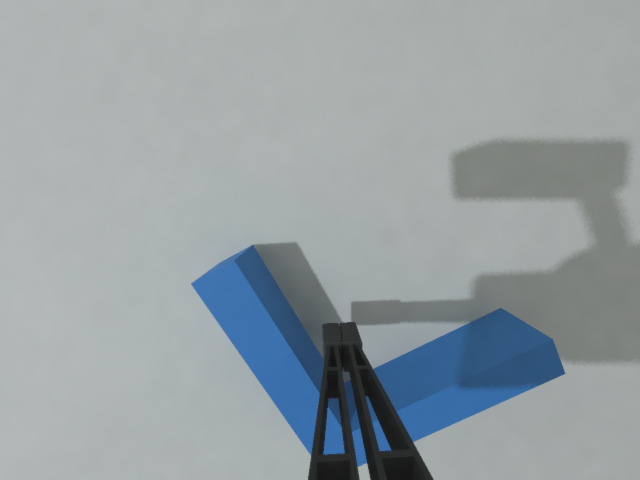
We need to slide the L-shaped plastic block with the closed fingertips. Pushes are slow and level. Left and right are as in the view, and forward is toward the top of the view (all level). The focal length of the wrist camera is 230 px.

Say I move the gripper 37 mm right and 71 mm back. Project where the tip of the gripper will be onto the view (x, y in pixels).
(402, 447)

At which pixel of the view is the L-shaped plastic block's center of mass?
(360, 369)

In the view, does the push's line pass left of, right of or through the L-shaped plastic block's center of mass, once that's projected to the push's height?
Through it

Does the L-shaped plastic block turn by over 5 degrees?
No.

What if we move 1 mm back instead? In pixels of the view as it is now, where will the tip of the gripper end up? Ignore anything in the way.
(339, 338)

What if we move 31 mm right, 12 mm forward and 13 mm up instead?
(412, 327)

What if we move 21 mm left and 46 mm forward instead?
(296, 246)
